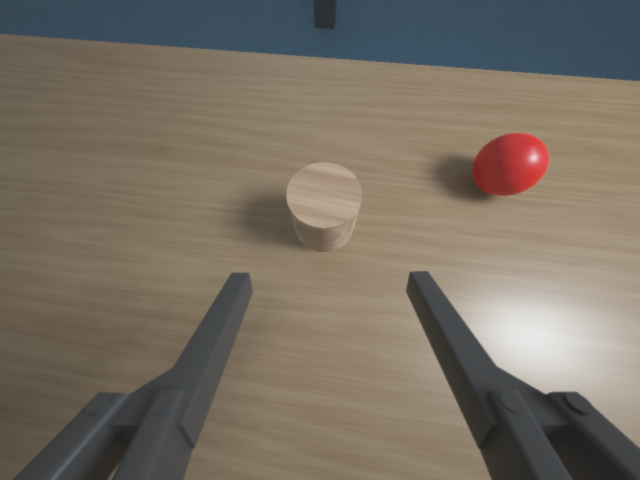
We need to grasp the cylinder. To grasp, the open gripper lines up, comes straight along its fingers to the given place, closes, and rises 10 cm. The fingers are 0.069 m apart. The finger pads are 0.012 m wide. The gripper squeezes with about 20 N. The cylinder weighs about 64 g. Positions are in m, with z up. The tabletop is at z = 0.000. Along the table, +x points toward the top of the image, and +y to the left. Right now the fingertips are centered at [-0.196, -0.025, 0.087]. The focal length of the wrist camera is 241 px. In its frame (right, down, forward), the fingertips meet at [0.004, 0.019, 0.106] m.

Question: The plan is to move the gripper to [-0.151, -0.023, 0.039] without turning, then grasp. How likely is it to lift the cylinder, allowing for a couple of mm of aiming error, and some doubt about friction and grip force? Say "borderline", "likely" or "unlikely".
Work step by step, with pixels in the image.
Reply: Open fingertips: [274, 232] and [373, 231]
Their height above the table: 0.039 m
Way in: clear.
The fingers overlap it by 0.007 m from their tips.
They only catch its edge, so the first finger pushes it aside.
Answer: unlikely

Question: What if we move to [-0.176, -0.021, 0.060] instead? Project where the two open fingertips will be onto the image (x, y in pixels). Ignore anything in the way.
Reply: [262, 257] and [381, 256]

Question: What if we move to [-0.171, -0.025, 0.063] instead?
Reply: [267, 247] and [388, 246]

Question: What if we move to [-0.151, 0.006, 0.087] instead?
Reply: [200, 196] and [335, 195]

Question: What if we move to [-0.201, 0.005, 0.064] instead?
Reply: [206, 302] and [337, 301]

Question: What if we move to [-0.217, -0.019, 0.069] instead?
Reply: [245, 334] and [389, 333]

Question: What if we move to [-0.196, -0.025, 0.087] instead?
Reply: [252, 283] and [409, 281]

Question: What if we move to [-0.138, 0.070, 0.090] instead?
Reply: [80, 173] and [211, 171]

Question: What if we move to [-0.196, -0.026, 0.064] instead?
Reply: [266, 291] and [396, 290]
